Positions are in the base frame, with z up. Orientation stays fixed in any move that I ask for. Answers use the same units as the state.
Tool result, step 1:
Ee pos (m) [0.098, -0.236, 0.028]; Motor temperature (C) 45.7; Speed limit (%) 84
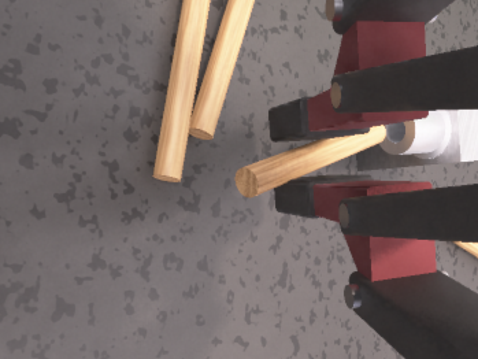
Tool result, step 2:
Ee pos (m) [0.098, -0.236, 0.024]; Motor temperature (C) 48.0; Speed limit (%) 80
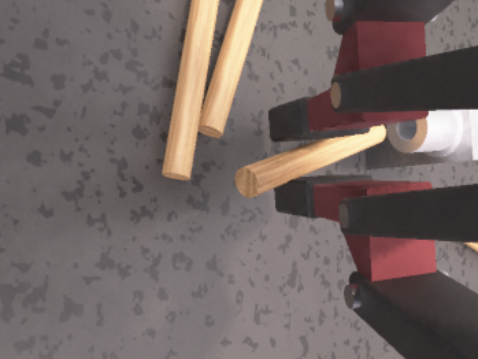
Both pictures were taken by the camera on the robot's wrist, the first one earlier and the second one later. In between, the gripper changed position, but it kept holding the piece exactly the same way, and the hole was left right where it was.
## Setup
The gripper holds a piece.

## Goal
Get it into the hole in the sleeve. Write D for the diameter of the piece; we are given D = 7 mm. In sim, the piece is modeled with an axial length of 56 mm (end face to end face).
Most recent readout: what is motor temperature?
48.0 C
